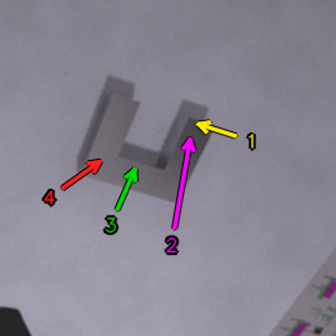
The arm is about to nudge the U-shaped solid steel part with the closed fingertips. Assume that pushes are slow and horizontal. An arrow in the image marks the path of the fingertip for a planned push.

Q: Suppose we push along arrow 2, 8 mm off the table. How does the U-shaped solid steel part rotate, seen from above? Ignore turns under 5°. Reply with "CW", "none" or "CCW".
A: CCW
